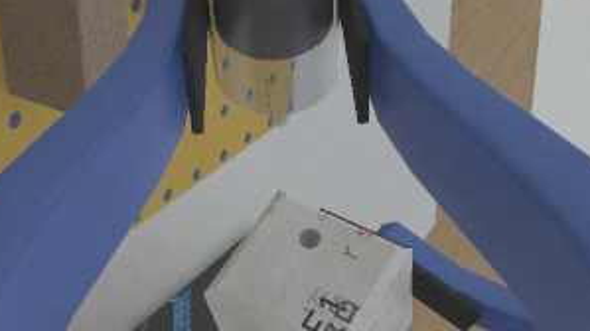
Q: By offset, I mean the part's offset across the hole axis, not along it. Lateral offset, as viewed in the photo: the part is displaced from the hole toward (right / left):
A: Left
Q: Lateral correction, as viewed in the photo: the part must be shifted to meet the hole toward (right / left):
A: Right
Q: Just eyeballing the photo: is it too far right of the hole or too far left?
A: It's too far left.
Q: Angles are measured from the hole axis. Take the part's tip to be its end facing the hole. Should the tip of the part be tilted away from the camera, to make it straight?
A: Yes
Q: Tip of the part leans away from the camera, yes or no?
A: No
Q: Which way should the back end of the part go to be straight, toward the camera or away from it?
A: Toward the camera, by 2.3°.
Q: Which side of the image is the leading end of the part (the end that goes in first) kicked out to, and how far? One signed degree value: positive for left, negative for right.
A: 4.4°
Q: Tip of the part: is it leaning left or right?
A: Left.
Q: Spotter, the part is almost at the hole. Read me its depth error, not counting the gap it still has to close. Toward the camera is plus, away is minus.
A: -1 mm
